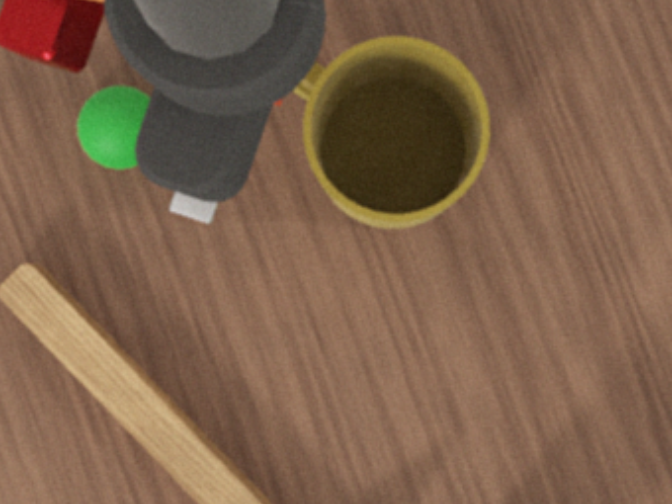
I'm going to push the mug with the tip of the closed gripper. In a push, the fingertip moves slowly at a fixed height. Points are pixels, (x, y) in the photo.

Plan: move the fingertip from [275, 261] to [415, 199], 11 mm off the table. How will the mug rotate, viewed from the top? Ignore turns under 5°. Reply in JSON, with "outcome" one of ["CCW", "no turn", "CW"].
{"outcome": "CCW"}
